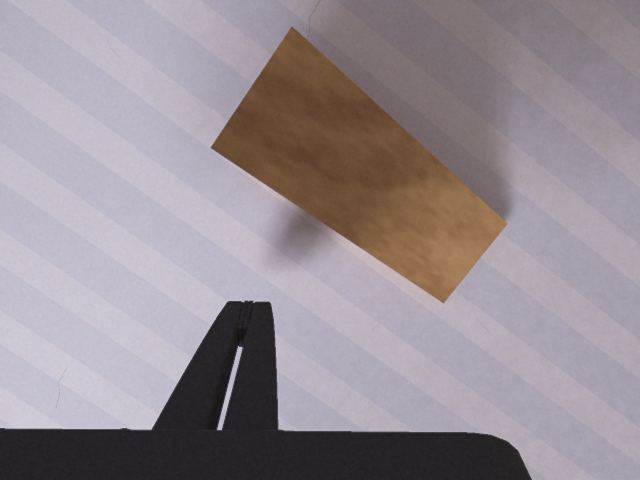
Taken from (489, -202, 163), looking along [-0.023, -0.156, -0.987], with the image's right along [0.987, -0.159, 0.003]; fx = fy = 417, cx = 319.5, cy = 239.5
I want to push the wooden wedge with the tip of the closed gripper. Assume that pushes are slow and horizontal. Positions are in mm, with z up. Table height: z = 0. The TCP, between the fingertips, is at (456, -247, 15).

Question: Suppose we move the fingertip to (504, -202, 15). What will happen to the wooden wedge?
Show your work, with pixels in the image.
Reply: The push goes from (249, 309) to (362, 164).
In the image, it goes mostly up.
The center of mass is at (346, 166).
The push's line passes right of the center of mass.
Pushing up, right of the center of mass, turns it counterclockwise.
Answer: It slides, and turns counterclockwise by about 30° (seen from above).
